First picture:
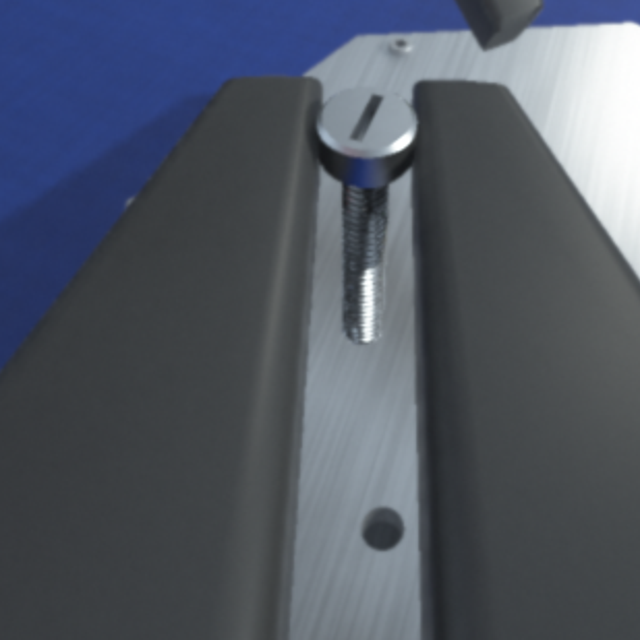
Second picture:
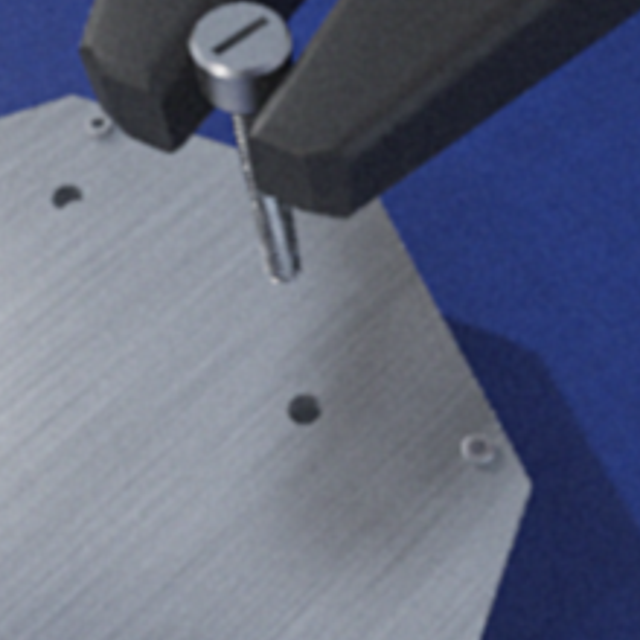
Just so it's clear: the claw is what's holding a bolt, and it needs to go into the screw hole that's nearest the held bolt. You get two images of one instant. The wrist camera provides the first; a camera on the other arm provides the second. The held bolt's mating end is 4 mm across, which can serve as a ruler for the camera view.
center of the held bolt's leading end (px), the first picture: (362, 328)
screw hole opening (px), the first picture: (382, 528)
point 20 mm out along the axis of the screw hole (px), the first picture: (385, 448)
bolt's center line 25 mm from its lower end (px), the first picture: (366, 151)
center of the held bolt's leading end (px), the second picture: (283, 269)
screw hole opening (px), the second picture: (304, 409)
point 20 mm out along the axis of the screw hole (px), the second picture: (290, 343)
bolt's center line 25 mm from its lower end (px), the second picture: (248, 77)
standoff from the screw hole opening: 40.4 mm
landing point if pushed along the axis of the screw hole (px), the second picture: (314, 425)
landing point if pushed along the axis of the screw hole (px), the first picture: (361, 515)
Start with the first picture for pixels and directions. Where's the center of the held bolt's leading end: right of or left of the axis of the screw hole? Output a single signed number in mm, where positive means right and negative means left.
-2.7
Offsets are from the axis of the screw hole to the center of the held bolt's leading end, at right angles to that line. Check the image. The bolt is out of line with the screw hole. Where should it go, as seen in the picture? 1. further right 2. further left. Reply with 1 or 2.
1
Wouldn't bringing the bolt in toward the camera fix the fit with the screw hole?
Yes
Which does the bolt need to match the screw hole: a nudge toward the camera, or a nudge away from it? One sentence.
It needs a nudge toward the camera.
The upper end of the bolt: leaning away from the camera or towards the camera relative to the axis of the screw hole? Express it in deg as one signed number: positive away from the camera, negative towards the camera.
-1
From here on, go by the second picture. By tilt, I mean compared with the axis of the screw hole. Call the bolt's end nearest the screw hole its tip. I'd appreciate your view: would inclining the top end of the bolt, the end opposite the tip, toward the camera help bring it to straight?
Yes
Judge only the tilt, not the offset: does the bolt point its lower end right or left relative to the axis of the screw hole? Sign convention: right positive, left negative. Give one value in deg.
0
